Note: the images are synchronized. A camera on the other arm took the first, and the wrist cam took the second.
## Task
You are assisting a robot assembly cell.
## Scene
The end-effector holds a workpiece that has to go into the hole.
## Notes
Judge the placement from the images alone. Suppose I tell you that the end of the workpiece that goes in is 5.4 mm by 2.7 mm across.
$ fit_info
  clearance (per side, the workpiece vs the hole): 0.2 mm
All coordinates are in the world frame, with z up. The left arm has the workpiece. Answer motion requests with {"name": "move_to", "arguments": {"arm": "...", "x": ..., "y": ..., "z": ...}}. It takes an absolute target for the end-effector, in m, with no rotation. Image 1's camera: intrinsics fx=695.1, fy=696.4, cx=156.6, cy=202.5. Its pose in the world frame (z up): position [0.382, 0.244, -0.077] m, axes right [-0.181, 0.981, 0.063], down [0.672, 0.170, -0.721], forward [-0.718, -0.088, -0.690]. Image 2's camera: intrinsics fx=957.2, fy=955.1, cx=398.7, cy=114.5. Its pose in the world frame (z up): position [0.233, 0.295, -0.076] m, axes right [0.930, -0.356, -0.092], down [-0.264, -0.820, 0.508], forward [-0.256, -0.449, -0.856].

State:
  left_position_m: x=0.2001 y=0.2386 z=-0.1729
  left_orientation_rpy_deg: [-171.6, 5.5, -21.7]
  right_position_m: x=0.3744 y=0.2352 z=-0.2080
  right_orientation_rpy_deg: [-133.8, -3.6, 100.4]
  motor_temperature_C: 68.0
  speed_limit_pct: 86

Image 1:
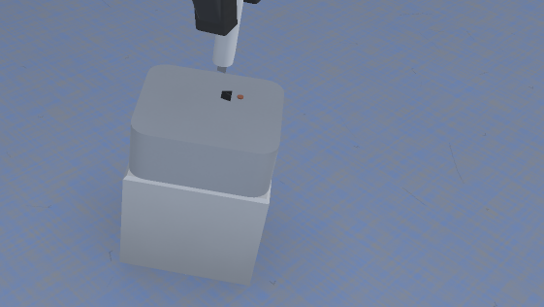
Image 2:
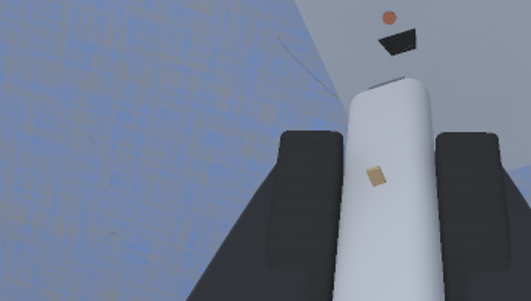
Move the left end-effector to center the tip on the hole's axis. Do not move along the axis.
{"name": "move_to", "arguments": {"arm": "left", "x": 0.2018, "y": 0.2412, "z": -0.1729}}
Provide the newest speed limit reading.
86%
